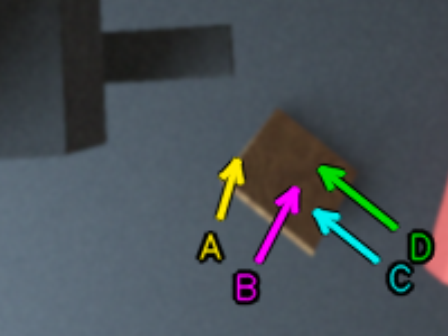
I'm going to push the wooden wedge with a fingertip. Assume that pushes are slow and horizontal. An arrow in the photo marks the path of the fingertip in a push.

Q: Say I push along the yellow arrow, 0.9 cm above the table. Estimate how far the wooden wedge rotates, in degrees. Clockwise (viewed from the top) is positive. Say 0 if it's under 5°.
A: 34
